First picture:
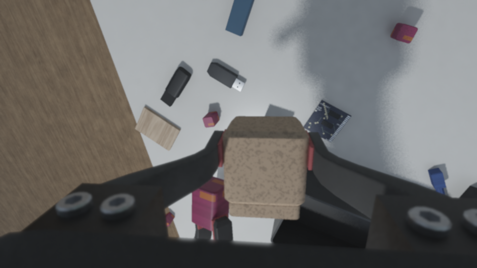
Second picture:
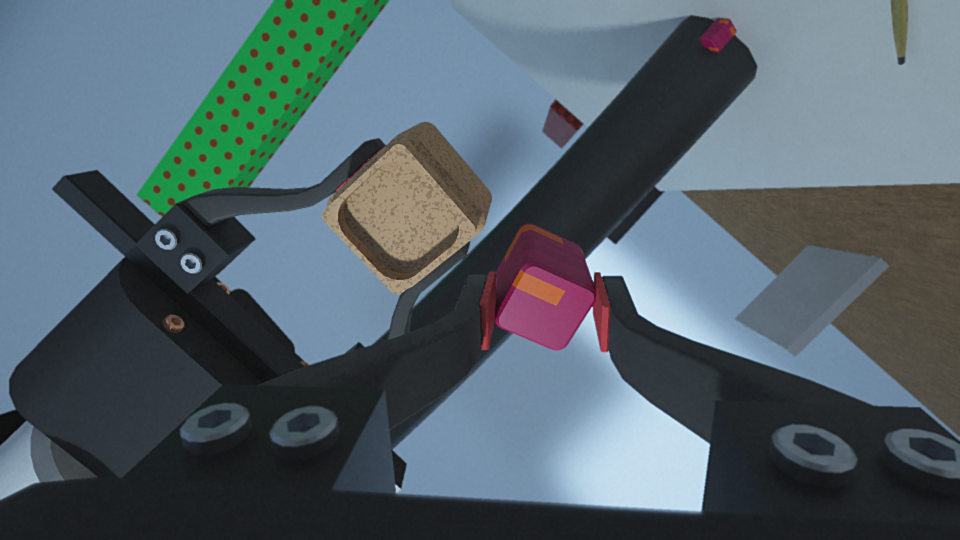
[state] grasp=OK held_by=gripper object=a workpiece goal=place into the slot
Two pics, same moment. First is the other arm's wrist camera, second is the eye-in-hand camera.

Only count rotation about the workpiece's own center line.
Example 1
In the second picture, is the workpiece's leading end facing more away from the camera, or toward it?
Away
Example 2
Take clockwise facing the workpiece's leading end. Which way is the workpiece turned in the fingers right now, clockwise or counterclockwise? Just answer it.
Counterclockwise
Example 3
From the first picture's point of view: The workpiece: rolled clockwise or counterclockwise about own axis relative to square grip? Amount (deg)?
28 degrees counterclockwise
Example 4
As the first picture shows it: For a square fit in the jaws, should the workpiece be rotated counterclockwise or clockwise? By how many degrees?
28 degrees clockwise
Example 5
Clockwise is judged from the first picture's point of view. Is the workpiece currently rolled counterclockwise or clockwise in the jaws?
Counterclockwise
